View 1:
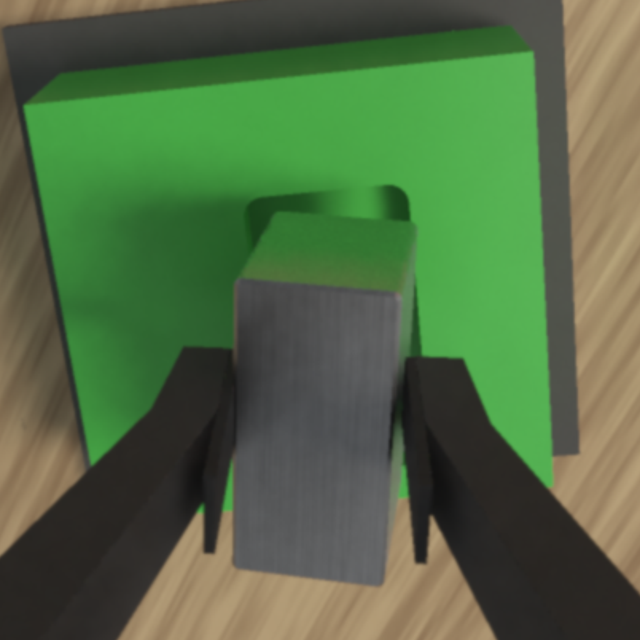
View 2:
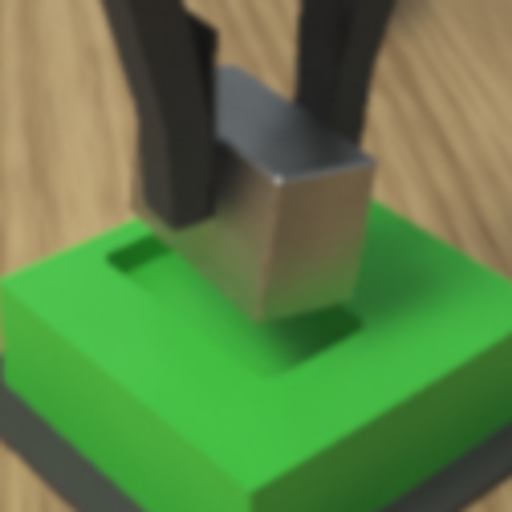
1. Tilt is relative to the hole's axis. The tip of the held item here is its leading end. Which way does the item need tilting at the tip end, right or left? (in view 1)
Left

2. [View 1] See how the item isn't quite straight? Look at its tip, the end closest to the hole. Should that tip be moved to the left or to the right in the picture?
Left

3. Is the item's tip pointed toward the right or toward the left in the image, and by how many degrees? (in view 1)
Toward the right, 7°

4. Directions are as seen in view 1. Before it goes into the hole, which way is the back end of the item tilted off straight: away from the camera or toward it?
The back end is tilted 2° away from the camera.

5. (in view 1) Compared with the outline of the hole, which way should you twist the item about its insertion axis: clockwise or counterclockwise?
Twist it counterclockwise.

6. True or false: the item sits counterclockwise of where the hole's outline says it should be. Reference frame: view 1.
False.

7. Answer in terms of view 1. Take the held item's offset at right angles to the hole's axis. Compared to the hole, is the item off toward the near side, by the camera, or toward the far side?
Toward the near side, 1 mm.

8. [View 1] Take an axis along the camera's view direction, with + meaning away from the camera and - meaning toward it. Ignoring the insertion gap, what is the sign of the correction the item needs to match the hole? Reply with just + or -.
+

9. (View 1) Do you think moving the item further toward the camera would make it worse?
Yes
